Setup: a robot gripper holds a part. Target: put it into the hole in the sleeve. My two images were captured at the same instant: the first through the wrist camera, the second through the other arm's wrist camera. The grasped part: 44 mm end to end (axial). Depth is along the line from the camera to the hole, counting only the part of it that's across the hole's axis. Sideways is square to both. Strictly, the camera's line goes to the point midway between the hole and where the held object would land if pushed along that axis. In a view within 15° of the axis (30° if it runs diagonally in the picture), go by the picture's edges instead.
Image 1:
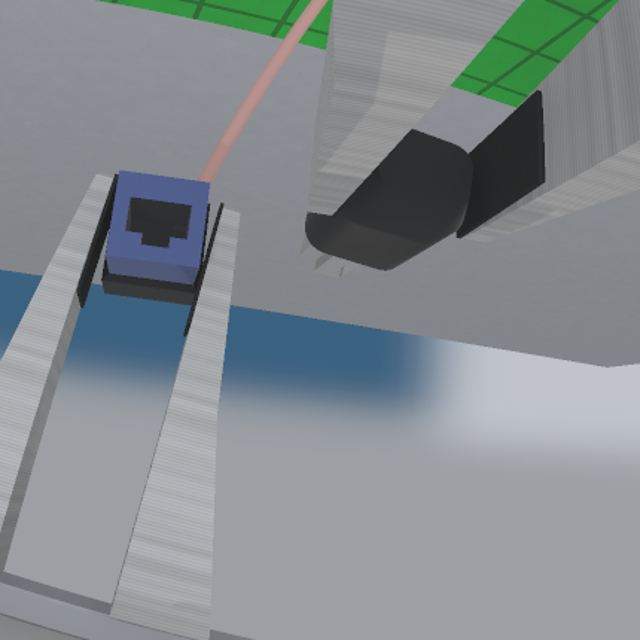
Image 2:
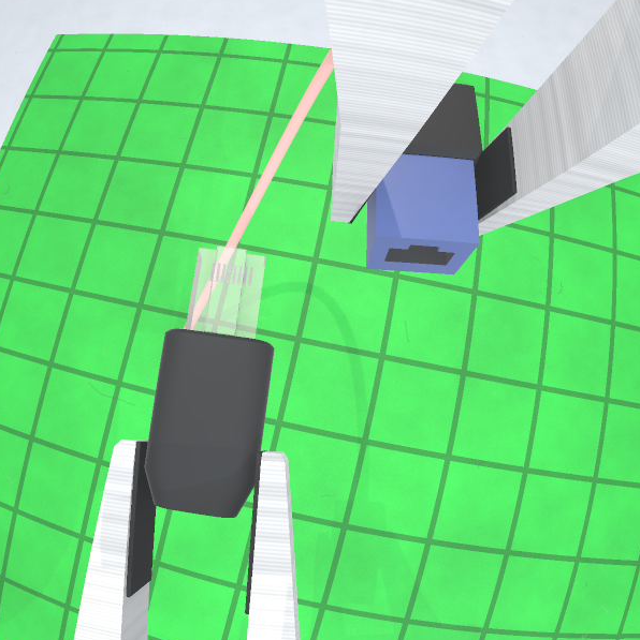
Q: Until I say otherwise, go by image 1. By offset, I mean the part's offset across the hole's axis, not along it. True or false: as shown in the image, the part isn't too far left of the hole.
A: True
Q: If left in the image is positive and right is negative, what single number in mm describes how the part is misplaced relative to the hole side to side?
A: -31.7 mm
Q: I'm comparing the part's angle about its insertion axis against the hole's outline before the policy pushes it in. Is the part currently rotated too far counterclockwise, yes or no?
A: No.
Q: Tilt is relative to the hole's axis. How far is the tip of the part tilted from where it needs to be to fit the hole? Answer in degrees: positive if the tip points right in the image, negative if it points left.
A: -2°
